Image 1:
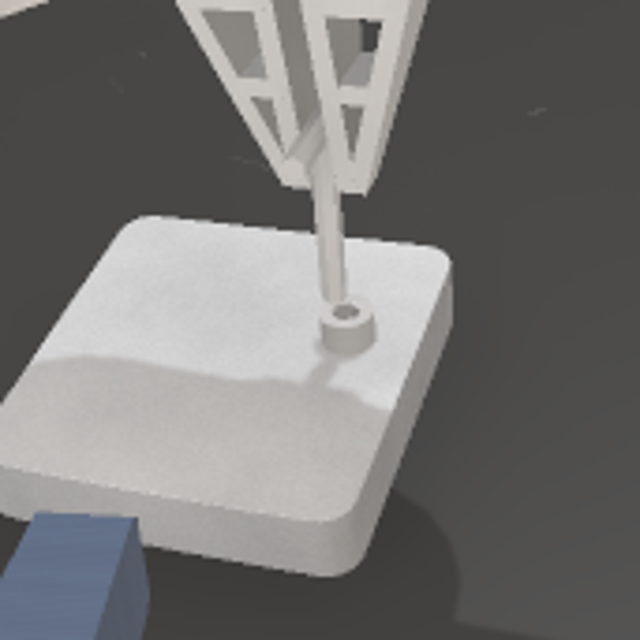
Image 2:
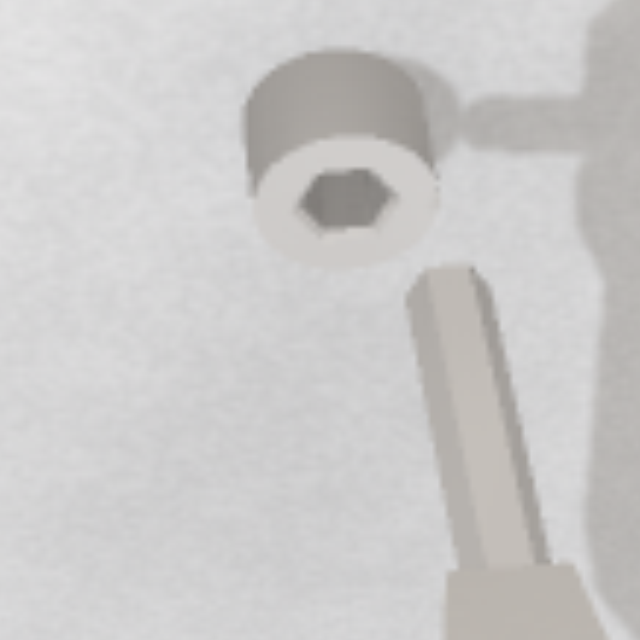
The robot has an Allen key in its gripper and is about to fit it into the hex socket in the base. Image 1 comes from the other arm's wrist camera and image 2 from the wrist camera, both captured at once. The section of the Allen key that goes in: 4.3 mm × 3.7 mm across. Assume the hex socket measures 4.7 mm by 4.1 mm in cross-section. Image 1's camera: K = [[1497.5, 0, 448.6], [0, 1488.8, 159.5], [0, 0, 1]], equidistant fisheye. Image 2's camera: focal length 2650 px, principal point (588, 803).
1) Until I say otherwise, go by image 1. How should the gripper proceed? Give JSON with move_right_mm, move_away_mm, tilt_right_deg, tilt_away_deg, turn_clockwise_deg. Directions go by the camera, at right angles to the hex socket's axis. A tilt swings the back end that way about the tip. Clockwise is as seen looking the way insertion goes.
{"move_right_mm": 1.7, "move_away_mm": 4.0, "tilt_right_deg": -2, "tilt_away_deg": 2, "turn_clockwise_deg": -2}
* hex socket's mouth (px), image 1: (346, 310)
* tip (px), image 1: (334, 297)
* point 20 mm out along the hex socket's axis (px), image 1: (335, 215)
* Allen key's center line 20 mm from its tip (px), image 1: (327, 201)
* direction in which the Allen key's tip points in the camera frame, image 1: [0.01, 0.82, 0.58]
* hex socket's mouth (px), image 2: (346, 205)
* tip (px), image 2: (446, 289)
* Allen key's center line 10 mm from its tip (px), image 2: (477, 437)
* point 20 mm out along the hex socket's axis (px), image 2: (390, 514)
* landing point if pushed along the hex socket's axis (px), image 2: (432, 198)
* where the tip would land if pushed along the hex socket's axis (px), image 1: (337, 326)
